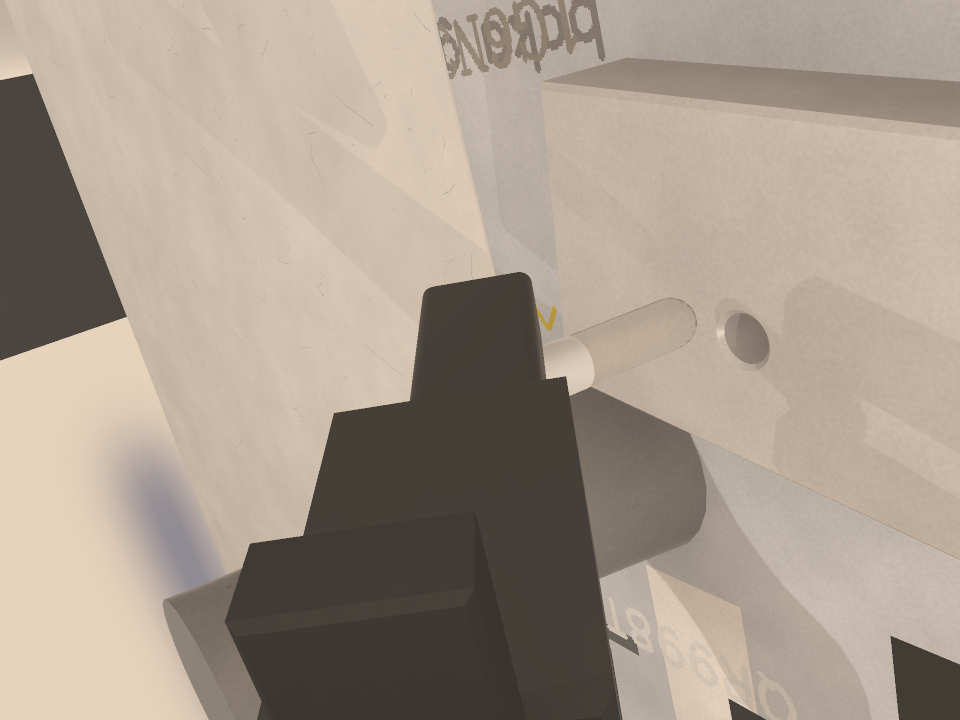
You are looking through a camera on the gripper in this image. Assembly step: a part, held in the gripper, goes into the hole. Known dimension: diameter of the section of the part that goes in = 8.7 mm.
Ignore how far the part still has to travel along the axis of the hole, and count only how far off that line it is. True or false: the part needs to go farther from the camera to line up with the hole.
False
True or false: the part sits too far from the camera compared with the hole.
True
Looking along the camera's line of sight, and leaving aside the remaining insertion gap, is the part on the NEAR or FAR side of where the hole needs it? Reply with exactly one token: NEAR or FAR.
FAR
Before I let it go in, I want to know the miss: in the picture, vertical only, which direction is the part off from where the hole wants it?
Up
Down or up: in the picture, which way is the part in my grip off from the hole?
up
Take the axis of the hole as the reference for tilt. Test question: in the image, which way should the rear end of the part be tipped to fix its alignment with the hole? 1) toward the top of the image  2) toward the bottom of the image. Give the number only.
2
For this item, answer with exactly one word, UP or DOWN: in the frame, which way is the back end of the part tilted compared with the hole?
UP
